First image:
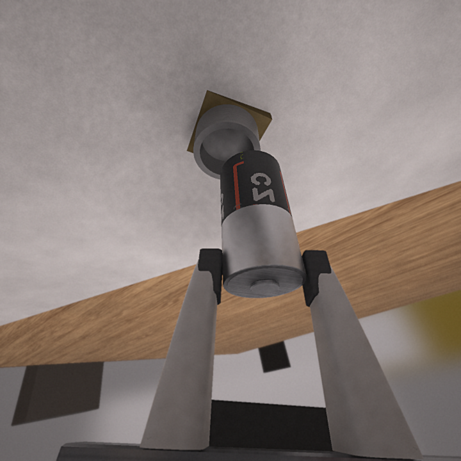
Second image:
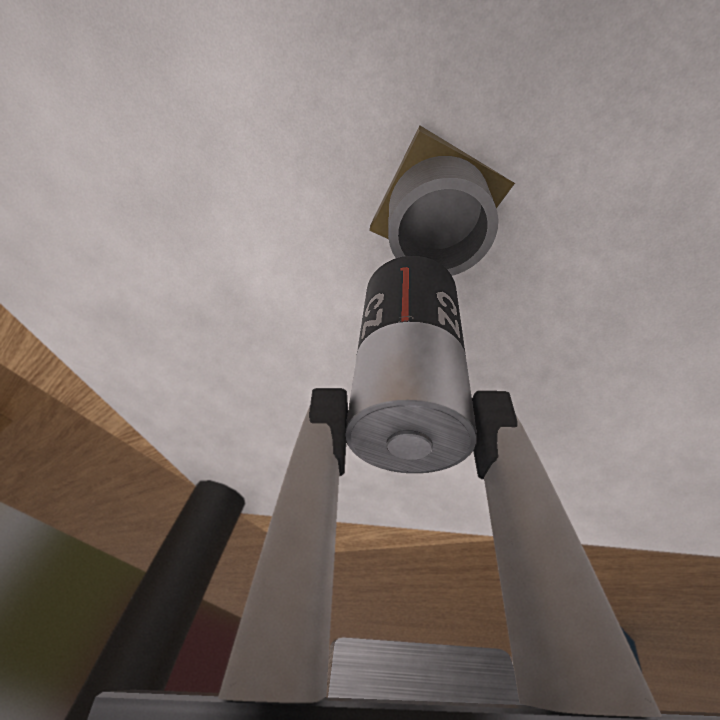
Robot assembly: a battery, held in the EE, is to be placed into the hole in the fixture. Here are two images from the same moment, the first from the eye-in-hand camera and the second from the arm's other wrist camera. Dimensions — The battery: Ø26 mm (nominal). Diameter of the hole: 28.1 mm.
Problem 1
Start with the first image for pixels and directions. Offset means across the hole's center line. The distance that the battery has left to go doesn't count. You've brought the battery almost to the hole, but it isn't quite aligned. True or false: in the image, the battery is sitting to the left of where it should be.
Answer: False
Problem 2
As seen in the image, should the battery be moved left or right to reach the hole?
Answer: Left
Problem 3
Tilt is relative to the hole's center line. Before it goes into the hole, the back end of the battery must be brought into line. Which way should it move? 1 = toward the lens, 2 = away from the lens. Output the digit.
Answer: 1
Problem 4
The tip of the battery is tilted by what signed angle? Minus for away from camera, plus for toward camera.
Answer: +2.5°
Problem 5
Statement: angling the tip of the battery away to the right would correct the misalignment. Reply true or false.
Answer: true
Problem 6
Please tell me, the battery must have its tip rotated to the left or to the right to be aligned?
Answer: To the right.
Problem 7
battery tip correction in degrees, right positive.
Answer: 1.9
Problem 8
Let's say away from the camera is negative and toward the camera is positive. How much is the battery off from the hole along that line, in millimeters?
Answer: +6 mm
